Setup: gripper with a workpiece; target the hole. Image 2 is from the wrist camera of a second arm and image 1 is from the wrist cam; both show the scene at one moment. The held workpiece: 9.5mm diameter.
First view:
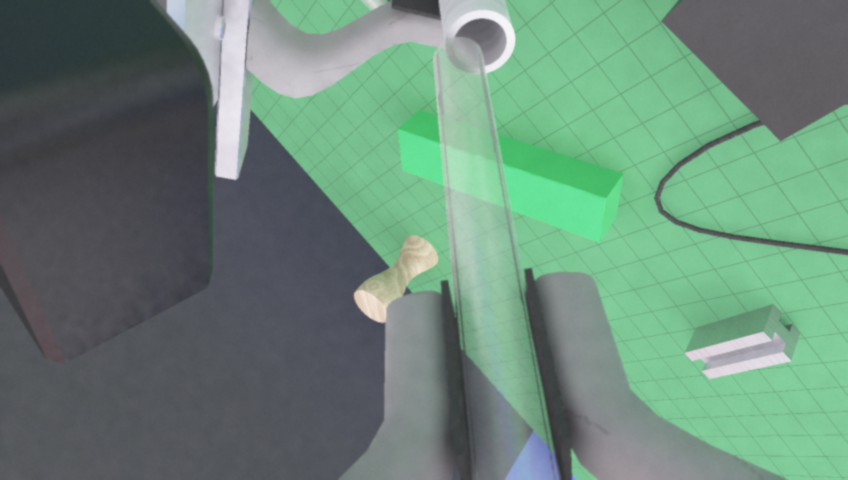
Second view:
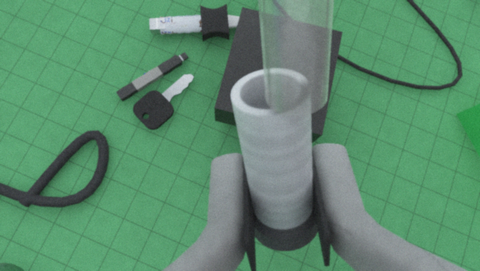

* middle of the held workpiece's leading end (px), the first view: [458, 59]
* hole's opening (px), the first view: [480, 43]
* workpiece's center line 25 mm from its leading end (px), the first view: [469, 144]
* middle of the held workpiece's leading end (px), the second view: [296, 96]
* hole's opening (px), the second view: [269, 90]
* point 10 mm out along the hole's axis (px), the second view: [263, 34]
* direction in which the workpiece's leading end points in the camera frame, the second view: [0.11, 0.74, 0.66]
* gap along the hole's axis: 0.3 mm
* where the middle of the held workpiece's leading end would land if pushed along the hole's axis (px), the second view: [296, 98]
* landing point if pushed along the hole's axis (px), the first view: [457, 58]

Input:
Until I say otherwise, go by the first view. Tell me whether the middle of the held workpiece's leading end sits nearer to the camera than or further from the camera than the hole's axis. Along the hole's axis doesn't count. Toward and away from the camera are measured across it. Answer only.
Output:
further

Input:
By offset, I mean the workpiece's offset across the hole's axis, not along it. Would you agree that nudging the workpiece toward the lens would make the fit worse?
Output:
No

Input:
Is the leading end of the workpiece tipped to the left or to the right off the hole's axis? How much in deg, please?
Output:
1° right

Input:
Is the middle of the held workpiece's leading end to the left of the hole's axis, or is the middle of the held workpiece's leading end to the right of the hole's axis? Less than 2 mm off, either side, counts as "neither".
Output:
left

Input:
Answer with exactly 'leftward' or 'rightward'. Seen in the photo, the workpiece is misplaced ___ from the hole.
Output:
leftward

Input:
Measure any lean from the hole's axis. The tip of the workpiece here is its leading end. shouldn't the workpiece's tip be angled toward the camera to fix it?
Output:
no

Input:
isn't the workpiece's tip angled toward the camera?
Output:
yes
